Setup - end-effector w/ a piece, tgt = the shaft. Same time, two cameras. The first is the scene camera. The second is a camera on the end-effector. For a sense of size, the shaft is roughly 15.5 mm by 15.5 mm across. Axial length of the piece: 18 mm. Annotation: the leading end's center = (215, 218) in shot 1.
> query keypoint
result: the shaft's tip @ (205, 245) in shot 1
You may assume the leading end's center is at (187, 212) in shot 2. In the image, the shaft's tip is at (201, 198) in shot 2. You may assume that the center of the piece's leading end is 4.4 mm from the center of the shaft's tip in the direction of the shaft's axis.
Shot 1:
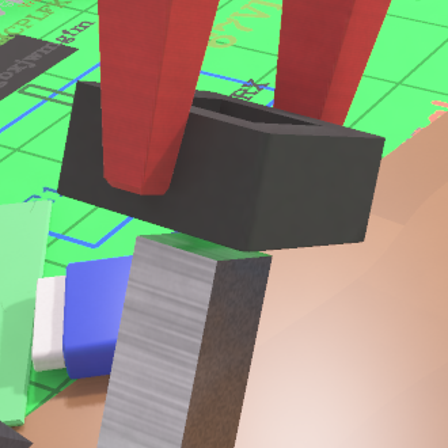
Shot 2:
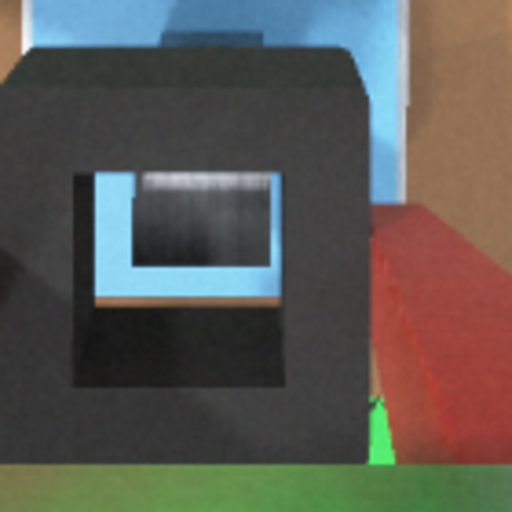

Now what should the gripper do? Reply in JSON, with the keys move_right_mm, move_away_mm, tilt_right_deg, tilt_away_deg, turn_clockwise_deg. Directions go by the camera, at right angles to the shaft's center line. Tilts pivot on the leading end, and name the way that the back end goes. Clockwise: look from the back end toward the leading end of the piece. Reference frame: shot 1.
{"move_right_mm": -0.7, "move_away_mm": -1.2, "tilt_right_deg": 0, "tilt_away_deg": 0, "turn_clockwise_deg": 0}
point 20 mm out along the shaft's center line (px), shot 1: (229, 123)
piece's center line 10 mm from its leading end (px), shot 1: (227, 157)
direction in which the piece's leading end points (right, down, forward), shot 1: [-0.21, 0.97, 0.13]
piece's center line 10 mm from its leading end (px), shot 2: (183, 248)
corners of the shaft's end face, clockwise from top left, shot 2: (133, 128), (271, 128), (270, 267), (131, 267)
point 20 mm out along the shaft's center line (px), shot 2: (194, 270)
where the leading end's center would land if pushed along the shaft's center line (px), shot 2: (189, 198)
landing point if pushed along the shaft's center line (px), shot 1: (210, 245)
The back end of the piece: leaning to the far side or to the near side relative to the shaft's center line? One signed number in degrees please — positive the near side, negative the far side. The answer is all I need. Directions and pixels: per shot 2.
0
